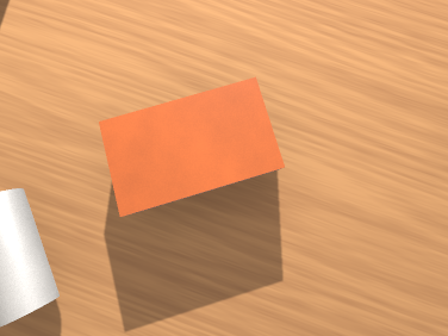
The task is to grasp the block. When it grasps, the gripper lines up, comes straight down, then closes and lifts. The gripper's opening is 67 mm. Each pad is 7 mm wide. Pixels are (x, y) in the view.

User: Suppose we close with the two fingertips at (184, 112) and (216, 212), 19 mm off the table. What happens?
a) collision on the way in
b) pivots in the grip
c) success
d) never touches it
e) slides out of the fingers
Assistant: a
